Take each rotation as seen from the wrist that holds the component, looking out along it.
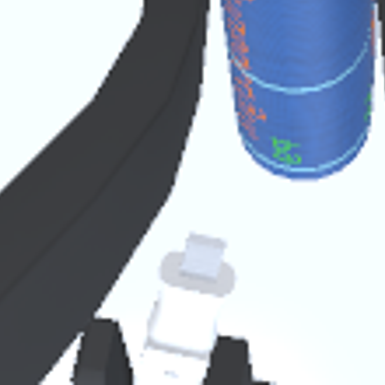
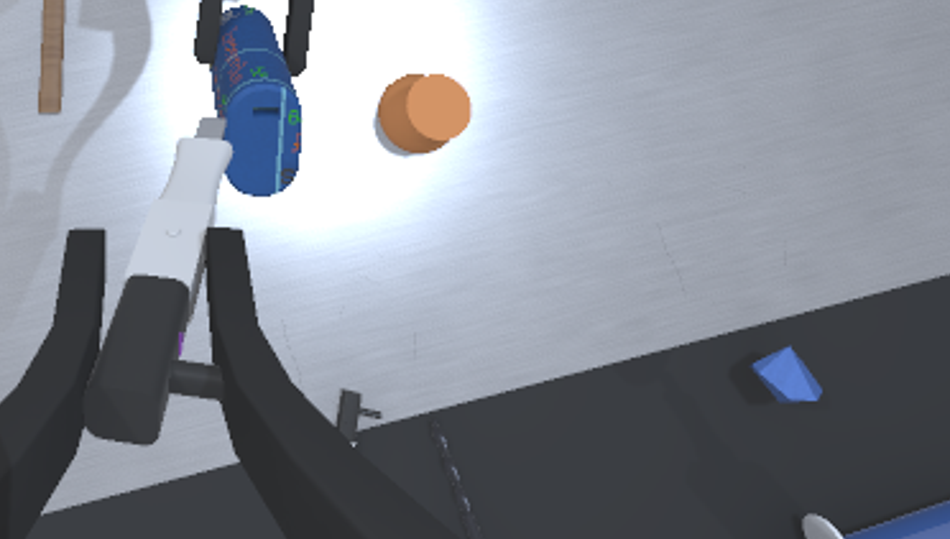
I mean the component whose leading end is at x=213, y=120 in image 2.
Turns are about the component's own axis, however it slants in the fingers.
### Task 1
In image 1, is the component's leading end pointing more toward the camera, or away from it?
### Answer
toward
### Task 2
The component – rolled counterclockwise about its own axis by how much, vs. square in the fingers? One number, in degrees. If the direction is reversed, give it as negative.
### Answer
0.2
